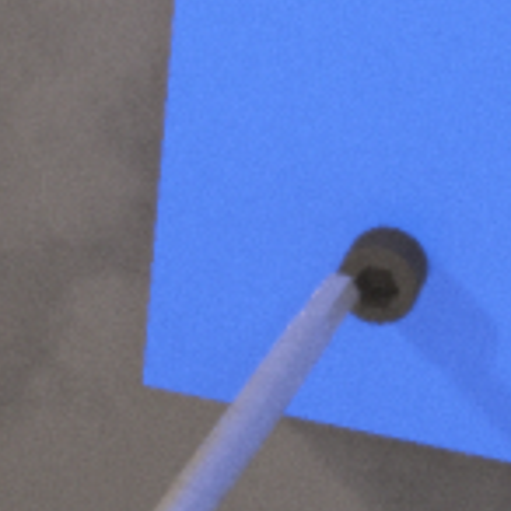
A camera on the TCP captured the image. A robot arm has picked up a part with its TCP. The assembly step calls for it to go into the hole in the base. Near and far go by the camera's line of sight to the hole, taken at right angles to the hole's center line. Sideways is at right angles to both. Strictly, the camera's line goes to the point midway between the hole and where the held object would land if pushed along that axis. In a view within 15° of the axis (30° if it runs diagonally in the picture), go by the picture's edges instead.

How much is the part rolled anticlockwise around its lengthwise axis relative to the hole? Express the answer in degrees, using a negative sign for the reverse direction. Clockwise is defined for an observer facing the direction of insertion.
0

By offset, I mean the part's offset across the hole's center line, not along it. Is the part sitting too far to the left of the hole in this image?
Yes

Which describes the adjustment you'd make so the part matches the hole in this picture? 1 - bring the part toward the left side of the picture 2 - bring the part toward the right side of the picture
2

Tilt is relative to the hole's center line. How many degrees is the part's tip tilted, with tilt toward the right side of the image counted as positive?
2°

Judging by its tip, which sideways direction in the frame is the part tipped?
Right
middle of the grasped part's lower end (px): (339, 290)
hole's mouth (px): (375, 287)
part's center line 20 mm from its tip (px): (280, 376)
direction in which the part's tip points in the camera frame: [0.36, -0.30, 0.88]
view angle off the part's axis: 26°
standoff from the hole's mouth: 2.4 mm
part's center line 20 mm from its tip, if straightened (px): (288, 383)
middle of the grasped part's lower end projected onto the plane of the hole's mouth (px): (345, 280)
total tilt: 3°
